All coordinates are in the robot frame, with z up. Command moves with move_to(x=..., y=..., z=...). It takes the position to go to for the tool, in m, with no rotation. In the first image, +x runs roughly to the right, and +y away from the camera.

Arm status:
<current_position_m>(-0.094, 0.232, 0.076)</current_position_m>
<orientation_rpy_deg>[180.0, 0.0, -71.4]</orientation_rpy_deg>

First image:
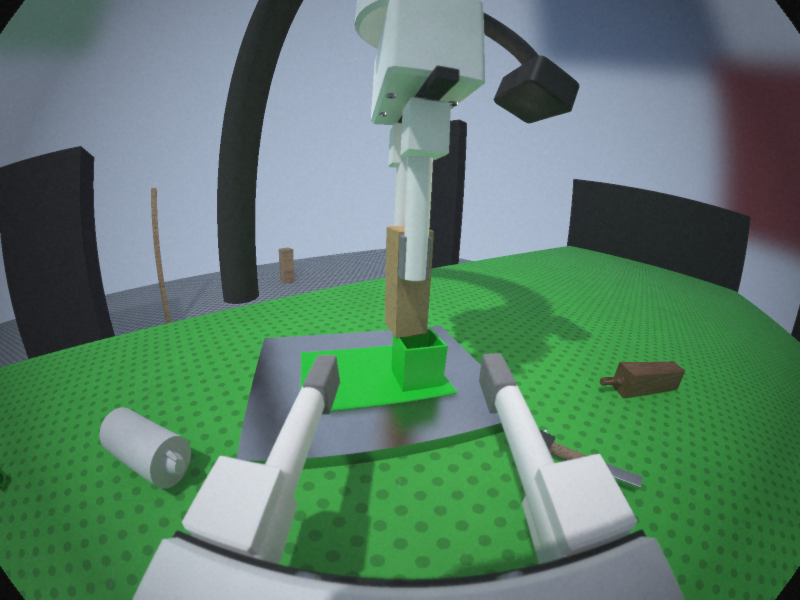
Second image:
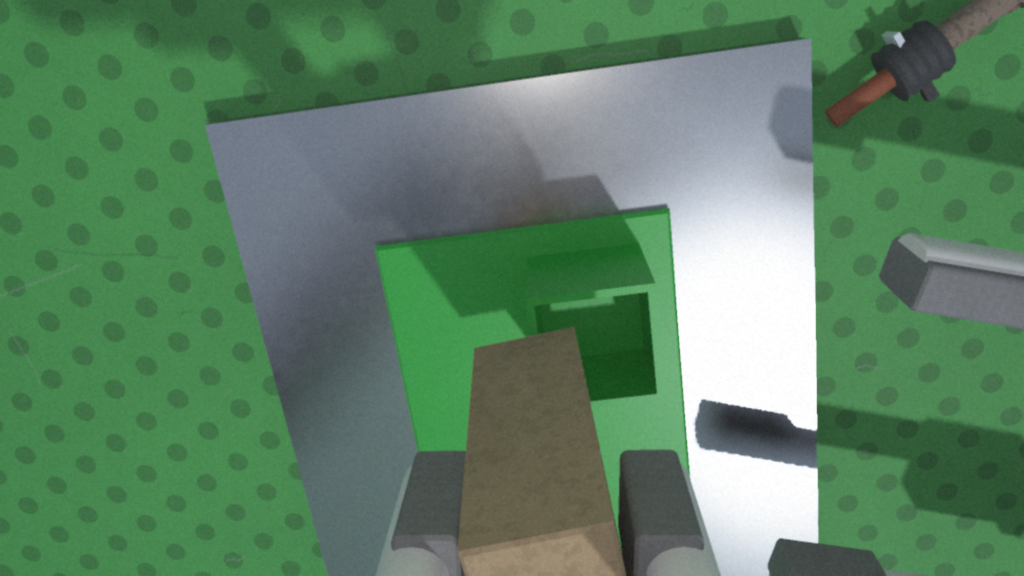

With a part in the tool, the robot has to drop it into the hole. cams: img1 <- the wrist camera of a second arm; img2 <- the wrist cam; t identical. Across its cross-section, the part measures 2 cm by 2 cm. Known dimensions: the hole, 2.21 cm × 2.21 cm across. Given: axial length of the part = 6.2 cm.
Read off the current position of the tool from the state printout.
(-0.094, 0.232, 0.076)
